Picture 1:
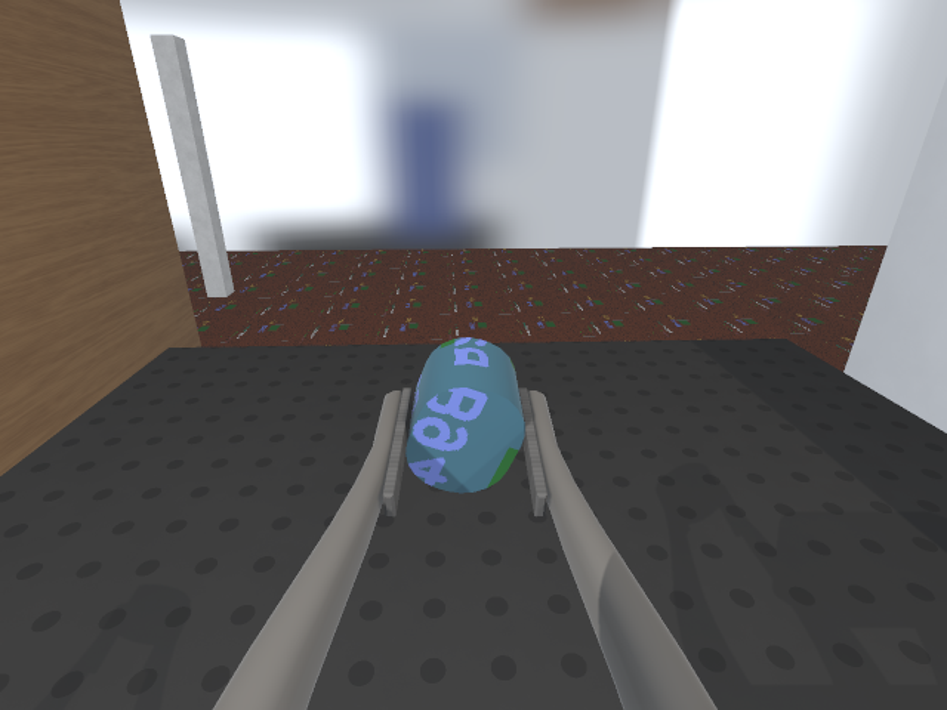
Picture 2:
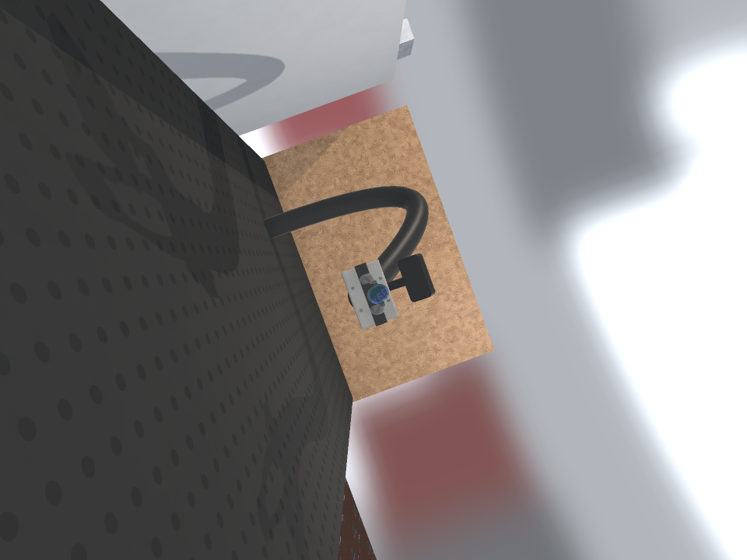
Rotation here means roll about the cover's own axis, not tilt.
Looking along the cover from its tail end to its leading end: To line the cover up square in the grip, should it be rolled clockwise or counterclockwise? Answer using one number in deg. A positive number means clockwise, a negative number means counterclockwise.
-21
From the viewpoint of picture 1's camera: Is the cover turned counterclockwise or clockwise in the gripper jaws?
Clockwise
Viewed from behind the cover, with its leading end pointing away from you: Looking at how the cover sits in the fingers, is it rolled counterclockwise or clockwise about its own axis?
Clockwise
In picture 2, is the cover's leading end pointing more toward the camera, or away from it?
Toward
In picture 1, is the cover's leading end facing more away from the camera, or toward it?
Away
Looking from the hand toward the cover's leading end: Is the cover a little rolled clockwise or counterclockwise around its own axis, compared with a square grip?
Clockwise
